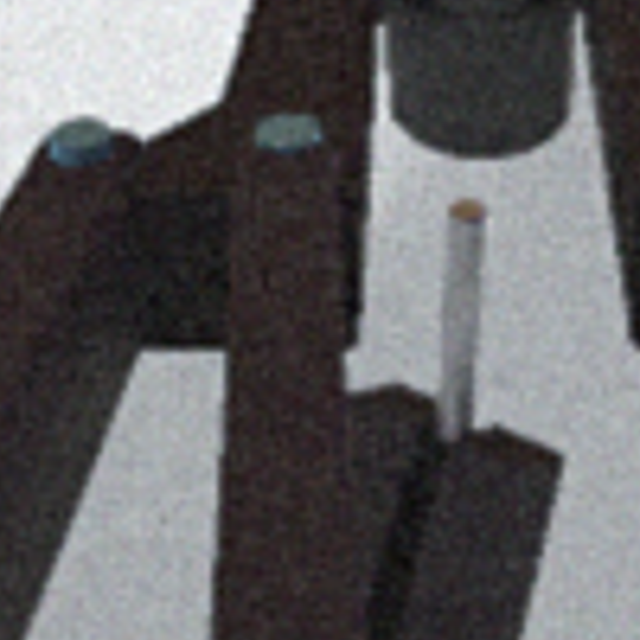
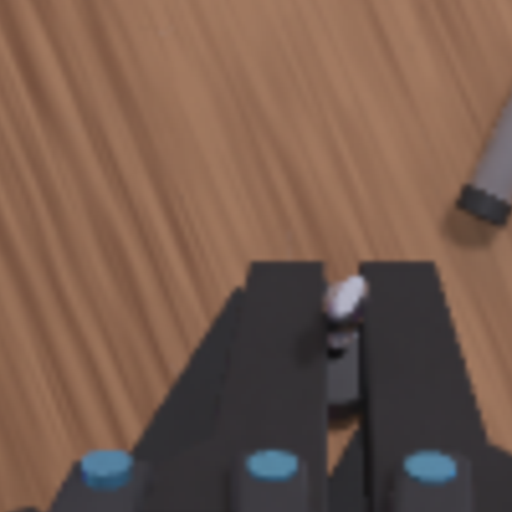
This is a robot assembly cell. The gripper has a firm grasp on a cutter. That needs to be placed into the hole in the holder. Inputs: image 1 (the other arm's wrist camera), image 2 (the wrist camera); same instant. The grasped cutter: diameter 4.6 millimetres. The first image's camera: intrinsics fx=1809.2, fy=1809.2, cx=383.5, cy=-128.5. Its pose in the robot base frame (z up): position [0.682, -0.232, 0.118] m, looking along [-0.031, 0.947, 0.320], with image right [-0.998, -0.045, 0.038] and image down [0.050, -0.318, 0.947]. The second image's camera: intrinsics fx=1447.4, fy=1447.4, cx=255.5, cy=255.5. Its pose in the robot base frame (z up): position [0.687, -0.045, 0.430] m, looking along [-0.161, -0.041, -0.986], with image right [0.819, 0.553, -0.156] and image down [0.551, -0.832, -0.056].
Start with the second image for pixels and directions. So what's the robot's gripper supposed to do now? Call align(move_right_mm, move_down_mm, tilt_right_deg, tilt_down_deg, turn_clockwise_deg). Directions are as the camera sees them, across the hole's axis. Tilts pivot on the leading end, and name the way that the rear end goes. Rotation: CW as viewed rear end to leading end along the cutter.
align(-0.7, -1.3, 1, -9, 0)
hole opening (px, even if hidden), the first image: (480, 100)
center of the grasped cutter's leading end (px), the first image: (468, 207)
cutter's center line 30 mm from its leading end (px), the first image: (454, 422)
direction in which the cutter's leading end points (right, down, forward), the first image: [0.04, -0.91, -0.42]
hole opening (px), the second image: (329, 343)
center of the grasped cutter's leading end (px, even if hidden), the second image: (338, 332)
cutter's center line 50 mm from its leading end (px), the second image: (344, 308)
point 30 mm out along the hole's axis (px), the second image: (336, 300)
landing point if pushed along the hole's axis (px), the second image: (334, 351)
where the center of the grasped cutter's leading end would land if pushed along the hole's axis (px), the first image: (468, 105)
